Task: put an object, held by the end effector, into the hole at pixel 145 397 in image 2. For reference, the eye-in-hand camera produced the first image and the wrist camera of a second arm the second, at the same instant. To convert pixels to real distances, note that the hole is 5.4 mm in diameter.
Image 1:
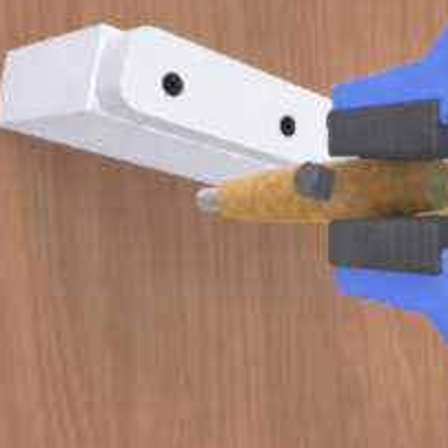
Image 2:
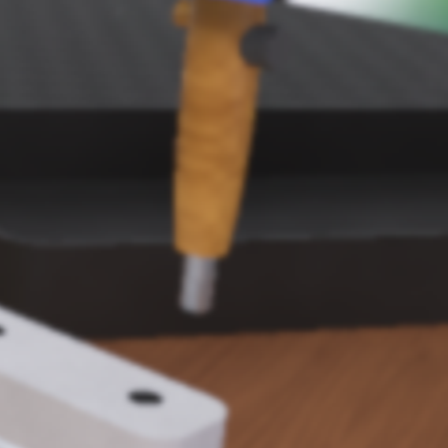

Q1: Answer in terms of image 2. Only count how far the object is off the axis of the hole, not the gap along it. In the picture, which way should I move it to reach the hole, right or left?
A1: left

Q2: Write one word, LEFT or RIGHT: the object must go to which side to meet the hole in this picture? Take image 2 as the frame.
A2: LEFT

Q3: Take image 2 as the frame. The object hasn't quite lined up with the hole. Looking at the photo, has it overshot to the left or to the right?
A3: It has overshot to the right.

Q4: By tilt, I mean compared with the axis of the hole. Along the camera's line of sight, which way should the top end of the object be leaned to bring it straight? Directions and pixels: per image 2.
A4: Away from the camera

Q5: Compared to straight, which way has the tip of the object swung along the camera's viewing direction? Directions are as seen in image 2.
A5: Away from the camera

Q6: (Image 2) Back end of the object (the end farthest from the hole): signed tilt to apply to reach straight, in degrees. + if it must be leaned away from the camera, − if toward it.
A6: 2°

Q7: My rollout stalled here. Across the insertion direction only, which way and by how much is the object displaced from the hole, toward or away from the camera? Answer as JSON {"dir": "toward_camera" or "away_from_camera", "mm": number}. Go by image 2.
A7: {"dir": "away_from_camera", "mm": 24.0}
